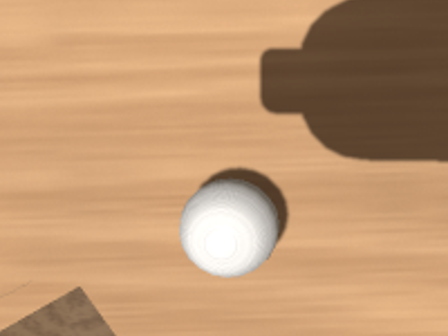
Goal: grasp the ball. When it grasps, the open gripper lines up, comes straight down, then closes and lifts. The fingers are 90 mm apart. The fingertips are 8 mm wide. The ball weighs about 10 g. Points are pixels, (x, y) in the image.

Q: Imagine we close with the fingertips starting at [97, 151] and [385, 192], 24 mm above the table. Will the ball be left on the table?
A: Yes
